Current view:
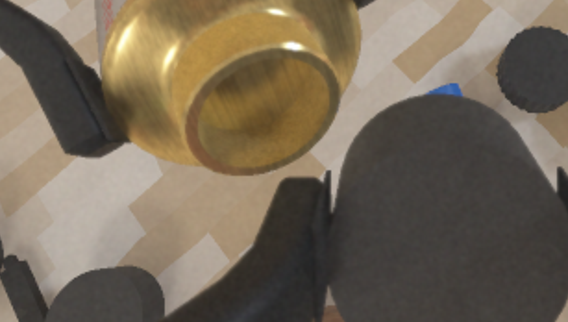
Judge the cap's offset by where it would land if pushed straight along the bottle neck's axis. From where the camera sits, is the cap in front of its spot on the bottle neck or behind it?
behind
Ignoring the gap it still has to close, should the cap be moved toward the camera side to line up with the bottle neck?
Yes
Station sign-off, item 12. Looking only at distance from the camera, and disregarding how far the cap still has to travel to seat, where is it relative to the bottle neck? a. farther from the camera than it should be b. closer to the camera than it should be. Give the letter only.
a
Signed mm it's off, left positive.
-17.7 mm
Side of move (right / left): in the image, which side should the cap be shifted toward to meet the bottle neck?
Left
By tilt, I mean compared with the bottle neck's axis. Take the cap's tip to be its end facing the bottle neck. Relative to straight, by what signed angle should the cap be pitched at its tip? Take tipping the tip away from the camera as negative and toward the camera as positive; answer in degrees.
+32°
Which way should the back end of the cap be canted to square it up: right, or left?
It should be canted right.
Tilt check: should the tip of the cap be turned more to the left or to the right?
left
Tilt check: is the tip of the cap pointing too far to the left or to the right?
right
